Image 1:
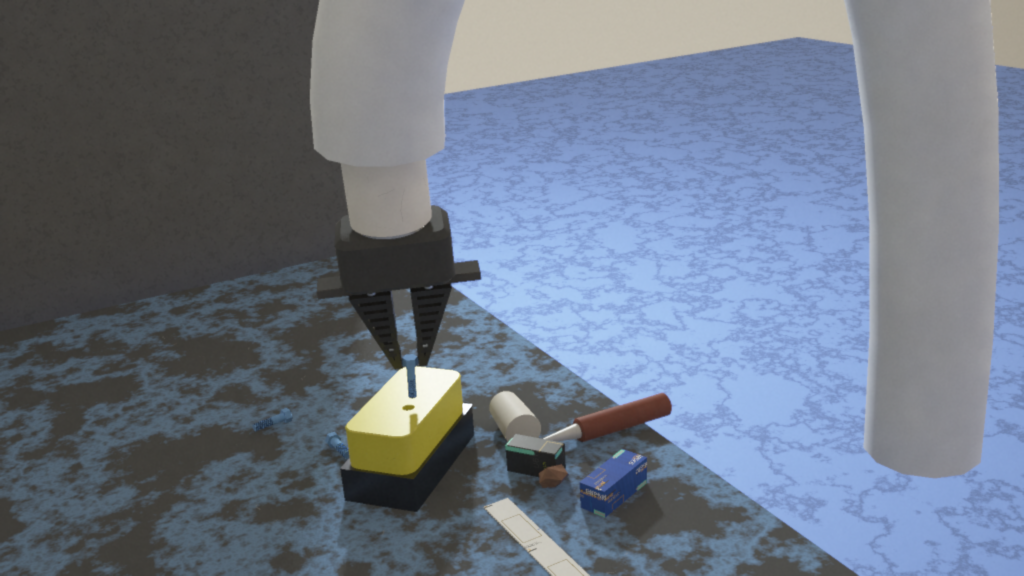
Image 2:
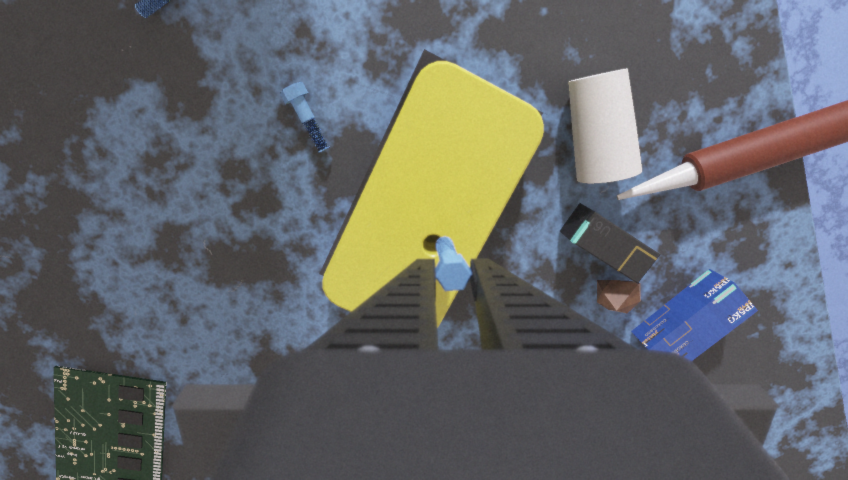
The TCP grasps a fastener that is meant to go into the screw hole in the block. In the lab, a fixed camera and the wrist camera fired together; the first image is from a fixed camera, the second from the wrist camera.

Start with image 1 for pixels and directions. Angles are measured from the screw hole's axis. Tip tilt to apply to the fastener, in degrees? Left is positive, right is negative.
-2°

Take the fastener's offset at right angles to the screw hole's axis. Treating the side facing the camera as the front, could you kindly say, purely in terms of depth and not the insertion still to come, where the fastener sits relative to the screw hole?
Behind it

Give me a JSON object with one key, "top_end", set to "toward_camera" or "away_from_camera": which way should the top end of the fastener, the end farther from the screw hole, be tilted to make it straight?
{"top_end": "away_from_camera"}

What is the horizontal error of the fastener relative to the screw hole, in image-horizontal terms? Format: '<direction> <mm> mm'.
right 3.5 mm

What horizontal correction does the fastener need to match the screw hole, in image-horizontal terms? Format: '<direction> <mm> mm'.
left 3.5 mm
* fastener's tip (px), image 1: [412, 396]
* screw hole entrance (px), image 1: [408, 407]
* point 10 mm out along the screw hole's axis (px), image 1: [406, 393]
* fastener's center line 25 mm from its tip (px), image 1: [410, 362]
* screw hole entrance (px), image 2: [433, 245]
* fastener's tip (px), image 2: [444, 244]
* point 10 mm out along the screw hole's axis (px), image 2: [434, 253]
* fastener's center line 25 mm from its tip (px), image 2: [452, 271]
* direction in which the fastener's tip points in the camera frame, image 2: [-0.05, -0.30, 0.95]
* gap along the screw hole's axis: 6.4 mm
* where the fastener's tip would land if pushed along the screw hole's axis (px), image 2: [443, 239]
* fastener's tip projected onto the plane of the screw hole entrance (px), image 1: [413, 405]

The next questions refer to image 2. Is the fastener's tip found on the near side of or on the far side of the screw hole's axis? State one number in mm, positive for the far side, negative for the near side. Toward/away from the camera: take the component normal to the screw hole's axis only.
-1.5

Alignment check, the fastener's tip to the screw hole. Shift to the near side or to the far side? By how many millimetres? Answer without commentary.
far side, 1.5 mm
